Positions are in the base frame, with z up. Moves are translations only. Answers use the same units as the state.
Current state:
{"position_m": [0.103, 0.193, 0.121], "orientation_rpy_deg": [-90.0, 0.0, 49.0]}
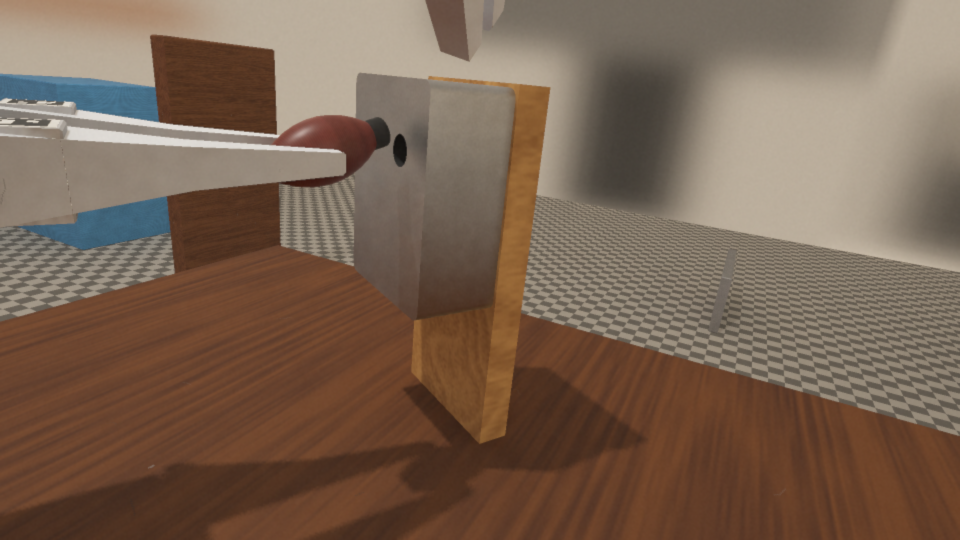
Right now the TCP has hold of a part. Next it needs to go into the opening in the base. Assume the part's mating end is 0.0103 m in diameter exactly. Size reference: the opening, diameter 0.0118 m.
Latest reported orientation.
[-90.0, 0.0, 49.0]

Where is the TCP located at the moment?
[0.103, 0.193, 0.121]

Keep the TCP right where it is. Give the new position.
[0.103, 0.193, 0.121]
